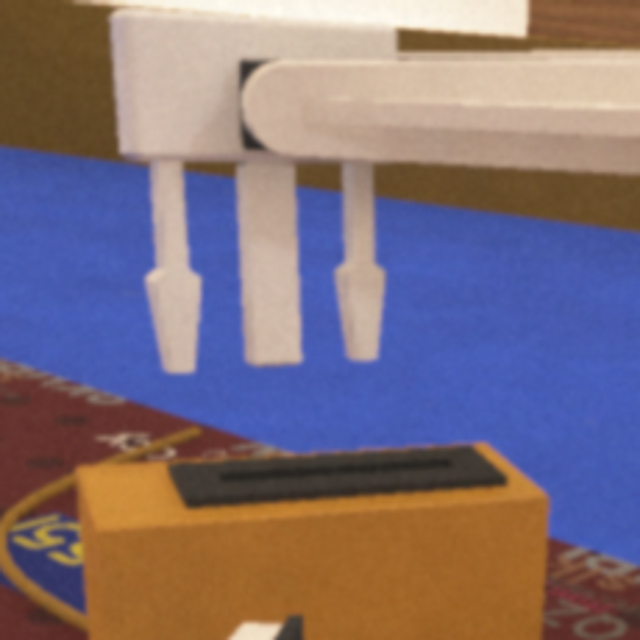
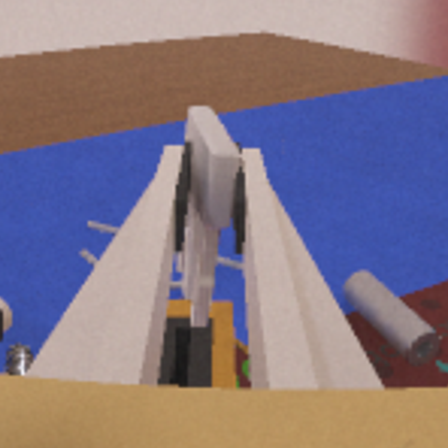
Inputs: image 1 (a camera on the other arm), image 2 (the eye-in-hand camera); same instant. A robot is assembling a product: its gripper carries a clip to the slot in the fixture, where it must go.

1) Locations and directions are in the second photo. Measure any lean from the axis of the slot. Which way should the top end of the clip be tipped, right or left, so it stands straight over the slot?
It should be tipped left.
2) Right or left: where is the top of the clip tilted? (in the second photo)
right
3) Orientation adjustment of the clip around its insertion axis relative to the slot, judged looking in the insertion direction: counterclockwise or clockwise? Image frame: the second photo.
clockwise
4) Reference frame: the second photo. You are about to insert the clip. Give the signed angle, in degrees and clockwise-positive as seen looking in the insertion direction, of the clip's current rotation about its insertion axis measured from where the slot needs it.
-10.3°
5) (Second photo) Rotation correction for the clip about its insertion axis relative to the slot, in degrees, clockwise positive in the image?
+10.3
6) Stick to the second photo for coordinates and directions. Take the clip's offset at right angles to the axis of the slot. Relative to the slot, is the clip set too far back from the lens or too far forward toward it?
Too far back from the lens, 9.4 mm.
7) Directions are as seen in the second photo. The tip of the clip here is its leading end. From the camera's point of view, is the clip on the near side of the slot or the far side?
The far side.
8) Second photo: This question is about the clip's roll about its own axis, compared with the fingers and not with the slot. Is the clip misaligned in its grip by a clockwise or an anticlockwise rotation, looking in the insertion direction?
Anticlockwise
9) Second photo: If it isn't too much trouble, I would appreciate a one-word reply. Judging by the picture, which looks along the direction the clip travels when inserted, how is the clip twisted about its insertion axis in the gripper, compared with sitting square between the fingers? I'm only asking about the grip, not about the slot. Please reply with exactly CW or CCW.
CCW
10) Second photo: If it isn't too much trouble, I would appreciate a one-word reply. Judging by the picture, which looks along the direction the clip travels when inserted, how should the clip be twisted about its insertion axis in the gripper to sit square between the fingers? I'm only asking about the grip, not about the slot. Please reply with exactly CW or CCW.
CW
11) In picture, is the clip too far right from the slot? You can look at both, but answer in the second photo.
Yes
